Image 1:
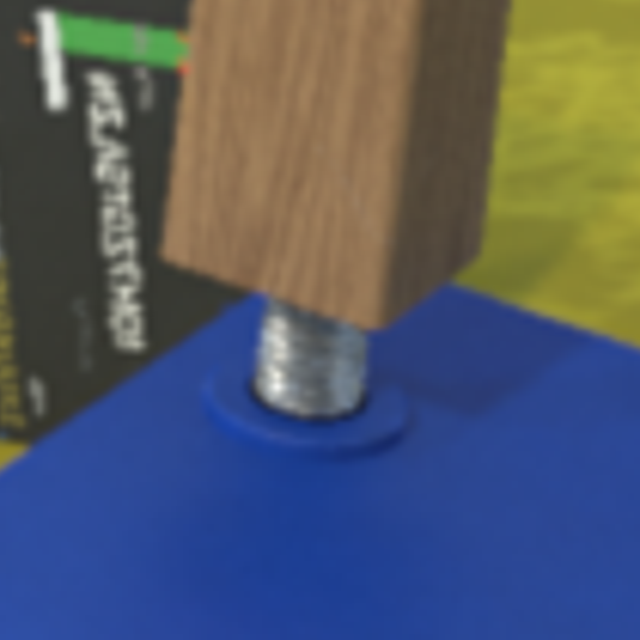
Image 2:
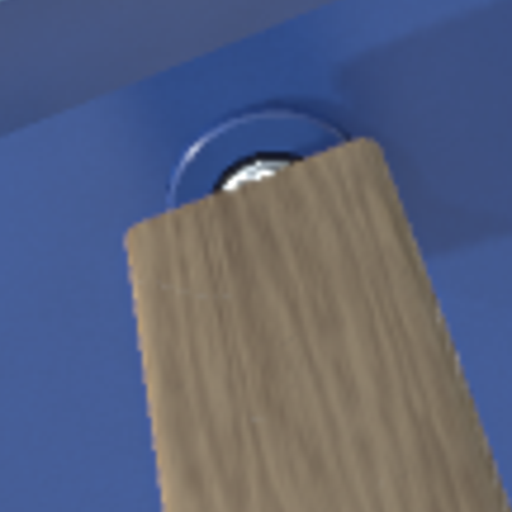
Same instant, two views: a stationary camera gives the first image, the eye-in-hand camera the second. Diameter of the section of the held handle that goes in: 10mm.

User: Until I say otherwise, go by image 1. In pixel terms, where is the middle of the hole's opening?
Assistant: (307, 394)
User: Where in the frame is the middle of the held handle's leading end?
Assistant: (307, 392)
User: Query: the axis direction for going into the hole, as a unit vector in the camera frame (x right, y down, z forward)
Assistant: [-0.20, 0.83, 0.52]
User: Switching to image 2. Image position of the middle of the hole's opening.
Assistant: (268, 204)
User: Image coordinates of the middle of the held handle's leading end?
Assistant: (269, 204)
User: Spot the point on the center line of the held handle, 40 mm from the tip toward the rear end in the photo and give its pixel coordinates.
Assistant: (335, 469)
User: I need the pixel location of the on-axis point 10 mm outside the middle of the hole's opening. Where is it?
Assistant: (282, 258)
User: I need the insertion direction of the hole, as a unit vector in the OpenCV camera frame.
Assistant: [0.02, -0.54, 0.84]
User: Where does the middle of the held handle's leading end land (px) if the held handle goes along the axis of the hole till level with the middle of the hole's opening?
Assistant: (268, 204)
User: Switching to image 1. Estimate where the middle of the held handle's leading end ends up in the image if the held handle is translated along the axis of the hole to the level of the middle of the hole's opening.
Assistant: (307, 394)
